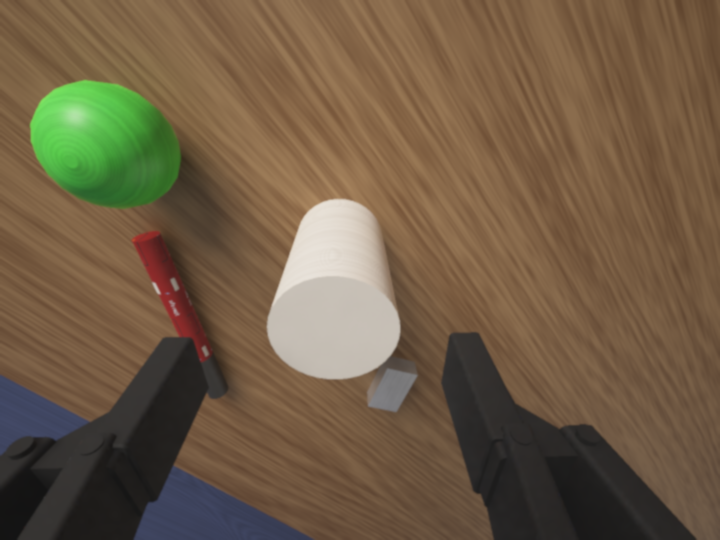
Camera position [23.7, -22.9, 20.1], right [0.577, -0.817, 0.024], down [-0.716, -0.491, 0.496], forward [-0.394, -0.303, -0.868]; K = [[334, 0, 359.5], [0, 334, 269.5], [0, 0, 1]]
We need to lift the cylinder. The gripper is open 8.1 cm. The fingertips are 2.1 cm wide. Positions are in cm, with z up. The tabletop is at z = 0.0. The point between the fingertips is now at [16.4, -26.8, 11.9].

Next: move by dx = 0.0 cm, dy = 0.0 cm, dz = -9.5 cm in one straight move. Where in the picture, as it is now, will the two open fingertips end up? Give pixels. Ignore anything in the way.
[265, 242] and [404, 240]

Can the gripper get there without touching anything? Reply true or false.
true
